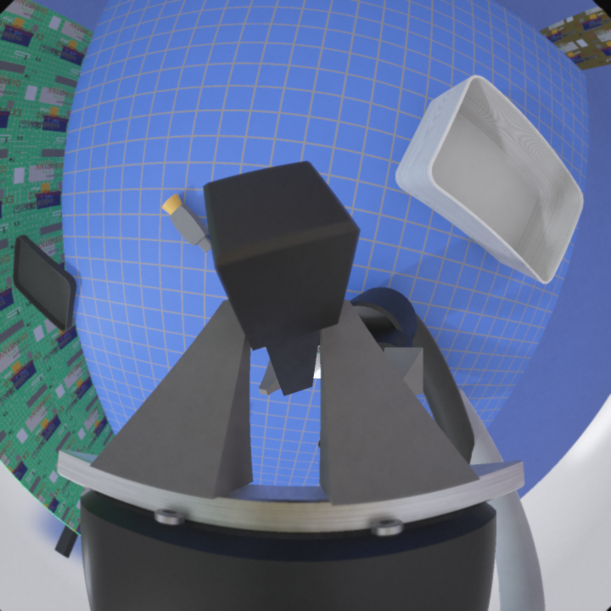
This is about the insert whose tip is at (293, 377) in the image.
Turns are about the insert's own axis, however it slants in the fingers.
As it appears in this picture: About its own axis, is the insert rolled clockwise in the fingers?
No

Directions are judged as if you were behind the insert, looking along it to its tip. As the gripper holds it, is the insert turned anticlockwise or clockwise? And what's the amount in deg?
19° anticlockwise

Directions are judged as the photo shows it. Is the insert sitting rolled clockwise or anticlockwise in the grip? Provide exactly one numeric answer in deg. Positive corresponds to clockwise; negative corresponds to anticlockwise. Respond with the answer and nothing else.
-19

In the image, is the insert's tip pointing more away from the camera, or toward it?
Away
